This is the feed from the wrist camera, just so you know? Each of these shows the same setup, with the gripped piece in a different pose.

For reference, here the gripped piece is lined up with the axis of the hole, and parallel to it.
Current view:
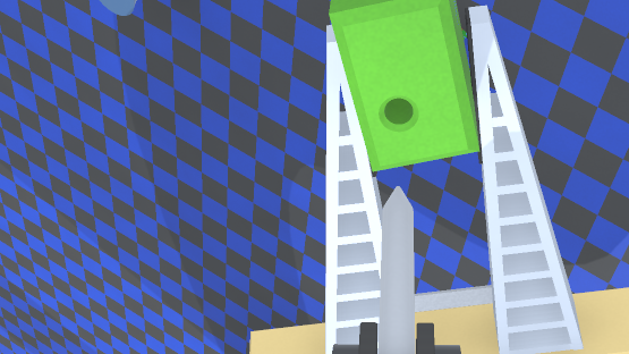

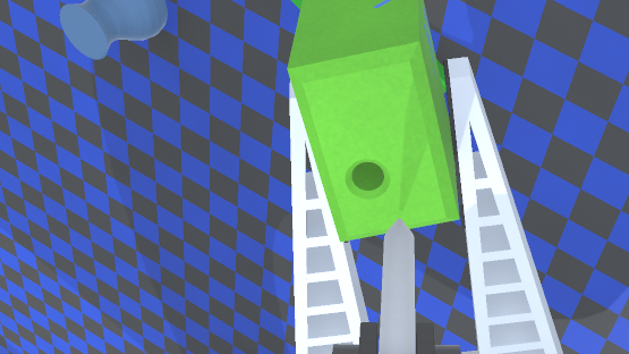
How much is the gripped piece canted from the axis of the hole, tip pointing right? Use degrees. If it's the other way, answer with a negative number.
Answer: 0.5

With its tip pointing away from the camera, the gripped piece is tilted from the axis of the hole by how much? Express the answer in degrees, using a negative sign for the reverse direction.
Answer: 5.9

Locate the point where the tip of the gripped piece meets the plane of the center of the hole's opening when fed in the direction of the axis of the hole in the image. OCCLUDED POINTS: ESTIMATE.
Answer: (399, 218)

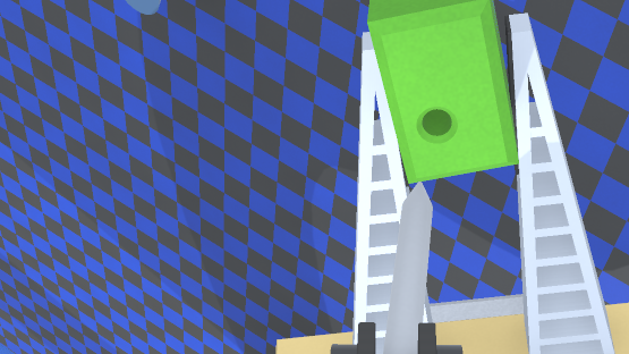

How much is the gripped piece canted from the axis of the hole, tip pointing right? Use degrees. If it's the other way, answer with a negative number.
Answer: 3.0

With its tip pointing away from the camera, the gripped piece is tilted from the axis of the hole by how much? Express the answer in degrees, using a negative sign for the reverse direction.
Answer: -0.8

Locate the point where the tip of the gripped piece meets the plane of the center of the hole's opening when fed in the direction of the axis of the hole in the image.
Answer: (420, 125)

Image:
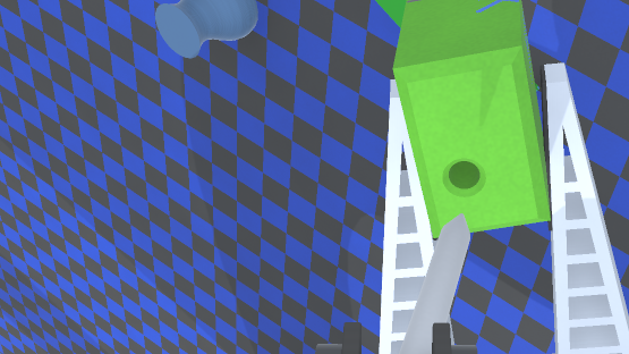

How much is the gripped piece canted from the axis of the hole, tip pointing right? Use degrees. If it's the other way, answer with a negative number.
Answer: 6.7

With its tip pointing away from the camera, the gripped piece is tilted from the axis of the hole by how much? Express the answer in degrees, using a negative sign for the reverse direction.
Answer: 3.7

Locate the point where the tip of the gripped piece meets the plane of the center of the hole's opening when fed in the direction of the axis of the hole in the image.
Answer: (462, 197)

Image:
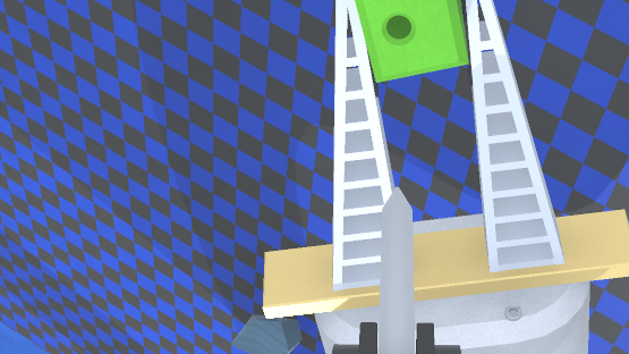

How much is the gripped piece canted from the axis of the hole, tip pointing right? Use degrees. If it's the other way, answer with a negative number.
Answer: -0.2

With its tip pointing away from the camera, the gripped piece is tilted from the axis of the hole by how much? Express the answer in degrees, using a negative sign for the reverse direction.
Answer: 0.3

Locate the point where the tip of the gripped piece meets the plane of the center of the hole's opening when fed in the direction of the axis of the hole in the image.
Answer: (398, 30)

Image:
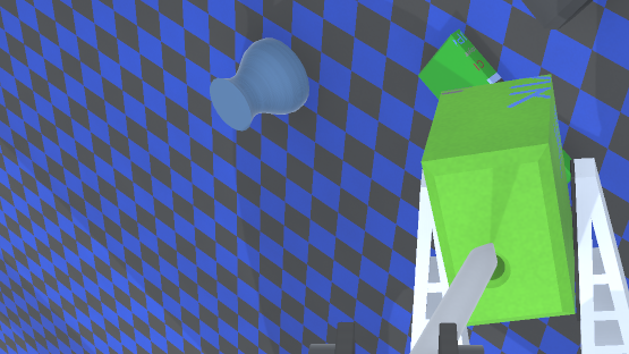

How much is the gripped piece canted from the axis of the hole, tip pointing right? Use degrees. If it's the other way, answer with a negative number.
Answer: 8.7

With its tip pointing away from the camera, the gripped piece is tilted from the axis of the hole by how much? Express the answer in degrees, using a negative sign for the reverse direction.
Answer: 5.9

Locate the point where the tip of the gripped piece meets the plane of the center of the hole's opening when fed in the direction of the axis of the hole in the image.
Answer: (491, 244)

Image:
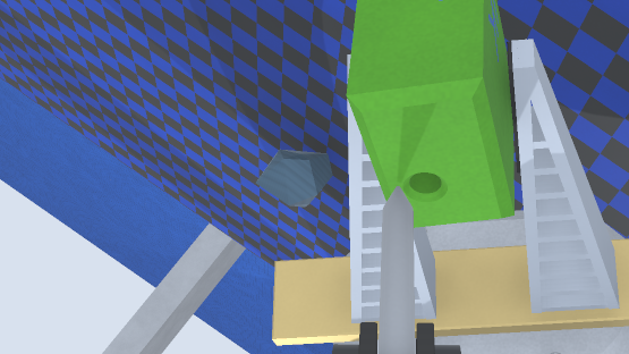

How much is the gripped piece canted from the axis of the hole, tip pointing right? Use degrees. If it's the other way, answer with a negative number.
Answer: -2.1

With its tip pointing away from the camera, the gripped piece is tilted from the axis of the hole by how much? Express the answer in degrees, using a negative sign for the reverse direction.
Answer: 18.1

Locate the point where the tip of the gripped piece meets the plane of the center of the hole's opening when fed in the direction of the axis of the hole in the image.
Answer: (398, 185)

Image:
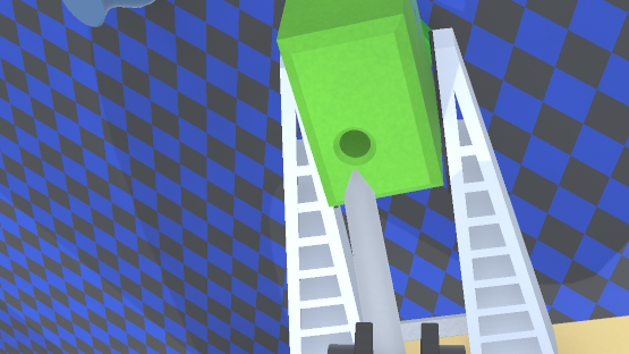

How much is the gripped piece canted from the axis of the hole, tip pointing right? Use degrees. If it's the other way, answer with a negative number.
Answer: -8.2

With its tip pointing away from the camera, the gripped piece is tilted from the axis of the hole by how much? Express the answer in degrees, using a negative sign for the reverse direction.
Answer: -3.7

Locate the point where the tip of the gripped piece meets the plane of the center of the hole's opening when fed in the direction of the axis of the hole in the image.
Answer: (357, 138)
